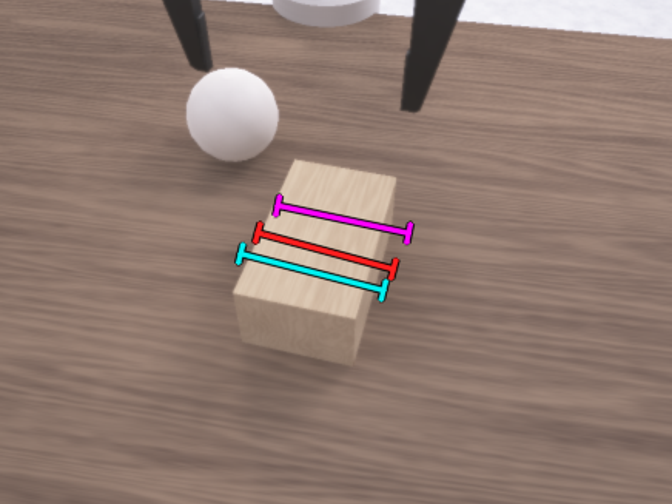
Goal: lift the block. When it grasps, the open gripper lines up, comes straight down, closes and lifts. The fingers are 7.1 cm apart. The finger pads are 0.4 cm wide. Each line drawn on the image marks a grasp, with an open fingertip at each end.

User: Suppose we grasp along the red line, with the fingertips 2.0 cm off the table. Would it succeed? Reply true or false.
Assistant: true
